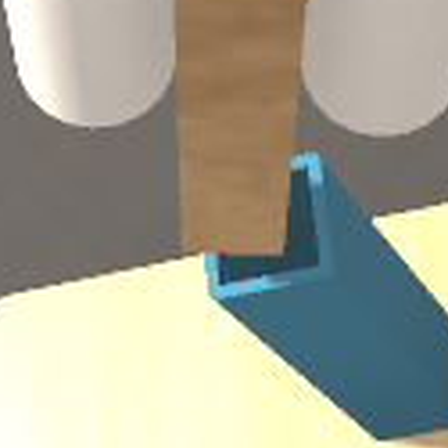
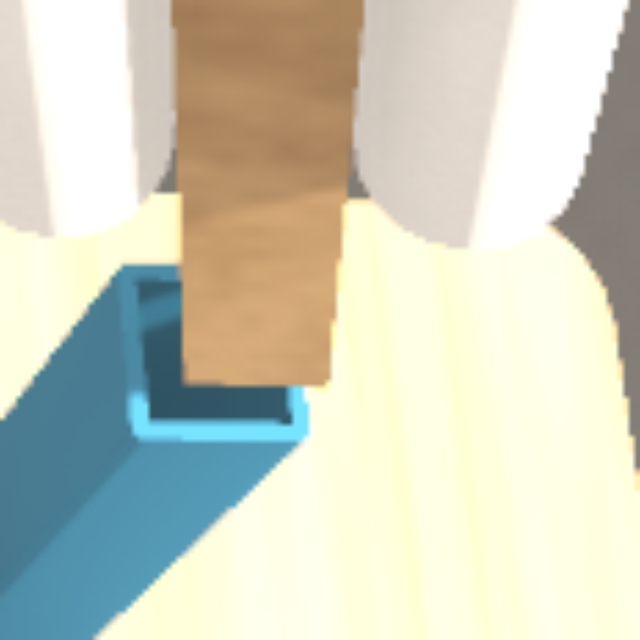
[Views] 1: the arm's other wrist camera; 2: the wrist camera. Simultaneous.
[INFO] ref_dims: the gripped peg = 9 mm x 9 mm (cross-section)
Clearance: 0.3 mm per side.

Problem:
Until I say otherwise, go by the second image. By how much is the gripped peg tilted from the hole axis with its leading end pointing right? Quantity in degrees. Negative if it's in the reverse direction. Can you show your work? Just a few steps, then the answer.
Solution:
Leading end at [258, 318]
30 mm back along its center line: [264, 117]
If it were straight, that would be at [441, 118]
The difference has a component of 168.5 px left
At about 17.51 px/mm, that's 168.5 / 17.51 = 9.6 mm
Its rear end leans asin(9.6 / 30) = 19° that way, so its leading end points right
Answer: +19

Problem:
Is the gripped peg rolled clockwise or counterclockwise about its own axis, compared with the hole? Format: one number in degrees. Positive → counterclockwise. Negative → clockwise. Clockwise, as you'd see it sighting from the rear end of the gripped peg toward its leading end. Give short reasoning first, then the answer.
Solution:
Across its leading end, its midline runs from [186, 316] to [330, 320]
Matched to the hole, that would run from [187, 324] to [329, 311]
So it's rolled about 8° clockwise
Answer: -8
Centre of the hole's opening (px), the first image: [263, 226]
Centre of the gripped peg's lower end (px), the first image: [234, 206]
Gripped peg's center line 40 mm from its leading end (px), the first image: [239, 11]
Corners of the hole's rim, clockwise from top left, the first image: [209, 187], [307, 166], [319, 265], [219, 285]
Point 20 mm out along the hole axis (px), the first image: [192, 153]
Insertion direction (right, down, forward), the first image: [0.33, 0.30, 0.89]
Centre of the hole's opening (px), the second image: [214, 351]
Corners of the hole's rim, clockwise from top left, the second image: [135, 279], [276, 283], [292, 423], [149, 421]
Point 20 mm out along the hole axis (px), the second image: [322, 231]
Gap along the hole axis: 6.1 mm
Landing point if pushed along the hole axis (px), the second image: [226, 352]
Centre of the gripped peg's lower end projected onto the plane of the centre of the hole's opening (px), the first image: [254, 227]
